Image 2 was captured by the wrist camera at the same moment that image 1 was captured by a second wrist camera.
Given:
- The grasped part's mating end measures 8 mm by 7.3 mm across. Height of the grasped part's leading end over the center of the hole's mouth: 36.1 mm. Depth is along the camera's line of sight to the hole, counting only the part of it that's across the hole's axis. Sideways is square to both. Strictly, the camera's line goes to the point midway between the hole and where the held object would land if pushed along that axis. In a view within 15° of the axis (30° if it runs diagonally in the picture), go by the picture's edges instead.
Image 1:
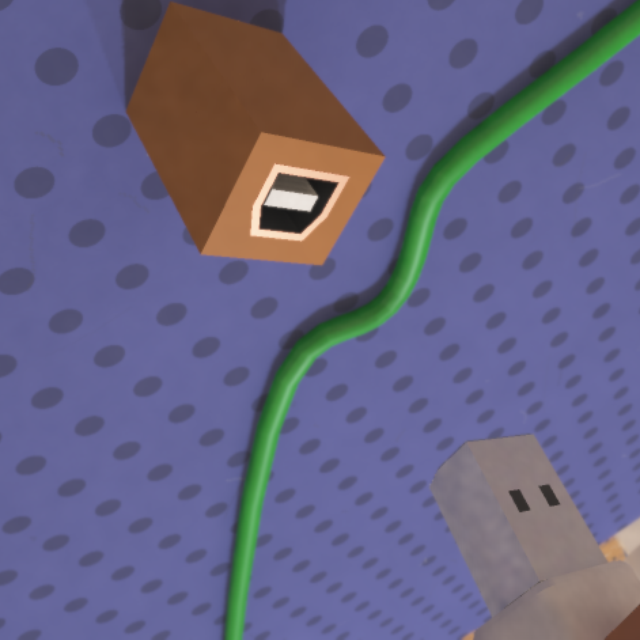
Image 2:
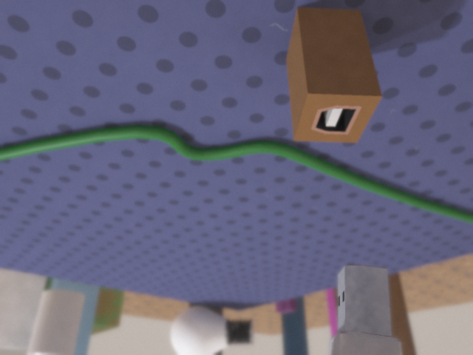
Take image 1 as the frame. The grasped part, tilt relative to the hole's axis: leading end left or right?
Right
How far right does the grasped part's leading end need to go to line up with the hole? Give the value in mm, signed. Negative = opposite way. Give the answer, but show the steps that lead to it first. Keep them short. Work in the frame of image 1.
Leading end at (475, 458), hole at (294, 204)
Gap along the axis ≈ 36.1 mm
Pushed straight in, it lands at (299, 202)
Its miss has a component of 5.9 px right
Scale that way ≈ 8.91 px/mm
Offset = 5.9 / 8.91 = 0.7 mm
Final answer: -0.7
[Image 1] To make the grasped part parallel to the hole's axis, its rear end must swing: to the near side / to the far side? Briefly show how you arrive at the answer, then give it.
Leading end at (475, 458)
10 mm back along its center line: (534, 571)
If it were straight, that would be at (545, 561)
The difference has a component of 3.3 px to the far side
At about 3.85 px/mm, that's 3.3 / 3.85 = 0.9 mm
Its rear end leans asin(0.9 / 10) = 5° that way, so its leading end points to the near side
Final answer: Near side
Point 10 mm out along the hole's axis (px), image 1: (333, 262)
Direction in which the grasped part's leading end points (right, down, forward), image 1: [-0.36, -0.73, 0.58]
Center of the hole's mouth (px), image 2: (334, 120)
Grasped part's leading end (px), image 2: (360, 271)
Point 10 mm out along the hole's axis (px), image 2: (340, 155)
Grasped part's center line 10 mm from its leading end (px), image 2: (362, 326)
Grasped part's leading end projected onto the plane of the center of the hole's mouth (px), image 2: (335, 121)
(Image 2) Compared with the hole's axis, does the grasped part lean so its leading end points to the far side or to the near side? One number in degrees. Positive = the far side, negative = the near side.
3
